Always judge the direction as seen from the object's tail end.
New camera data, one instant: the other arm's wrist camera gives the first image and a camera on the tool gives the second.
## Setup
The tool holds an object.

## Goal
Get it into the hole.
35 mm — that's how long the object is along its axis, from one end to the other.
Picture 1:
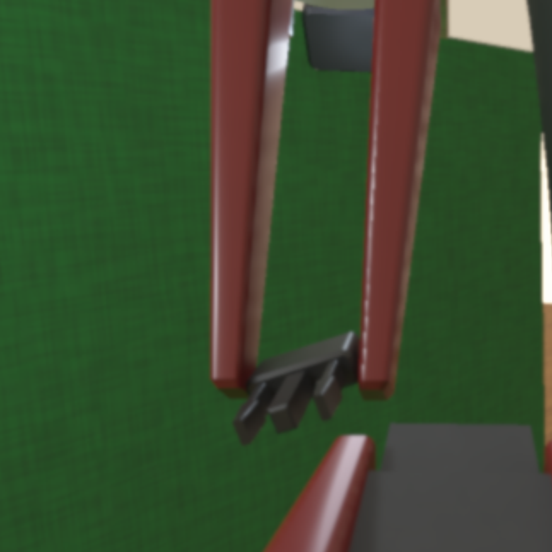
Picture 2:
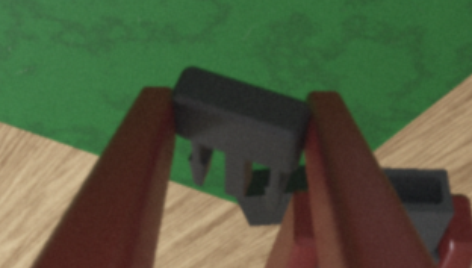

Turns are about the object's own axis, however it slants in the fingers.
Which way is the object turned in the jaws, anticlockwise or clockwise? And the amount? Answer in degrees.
clockwise, 19 degrees
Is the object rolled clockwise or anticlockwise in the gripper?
clockwise
